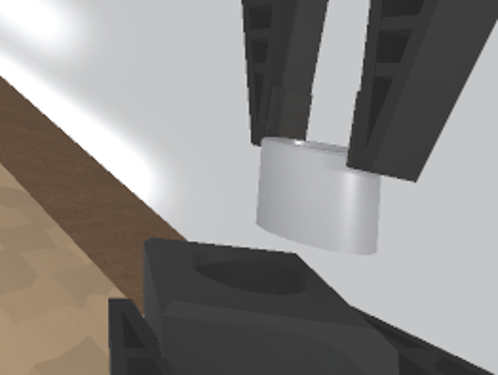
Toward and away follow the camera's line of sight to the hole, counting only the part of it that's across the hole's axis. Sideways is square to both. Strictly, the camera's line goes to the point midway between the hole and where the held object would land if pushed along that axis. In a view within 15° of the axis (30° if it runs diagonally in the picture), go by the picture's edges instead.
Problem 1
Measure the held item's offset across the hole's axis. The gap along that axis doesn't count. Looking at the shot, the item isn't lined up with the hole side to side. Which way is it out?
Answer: Right
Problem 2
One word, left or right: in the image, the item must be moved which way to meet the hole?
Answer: left
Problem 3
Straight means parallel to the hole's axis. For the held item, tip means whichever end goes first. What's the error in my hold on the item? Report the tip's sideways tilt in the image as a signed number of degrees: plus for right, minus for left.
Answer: -4.3°
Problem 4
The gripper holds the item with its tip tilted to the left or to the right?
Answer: The tip is tilted to the left.
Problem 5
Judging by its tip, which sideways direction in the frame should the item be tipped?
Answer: Right
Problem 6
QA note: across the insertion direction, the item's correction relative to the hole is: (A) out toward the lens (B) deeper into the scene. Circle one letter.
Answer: A
